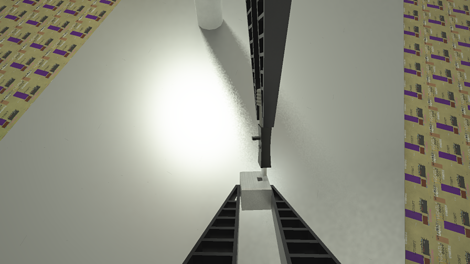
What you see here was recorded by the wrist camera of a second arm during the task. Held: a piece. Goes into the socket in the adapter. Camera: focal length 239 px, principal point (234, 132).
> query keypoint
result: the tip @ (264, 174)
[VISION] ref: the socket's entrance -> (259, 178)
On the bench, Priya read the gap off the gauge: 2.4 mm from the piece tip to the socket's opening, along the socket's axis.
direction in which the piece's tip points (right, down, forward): [0.03, 0.96, 0.28]
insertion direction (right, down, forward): [0.01, 0.96, 0.29]
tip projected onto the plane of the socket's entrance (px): (264, 177)
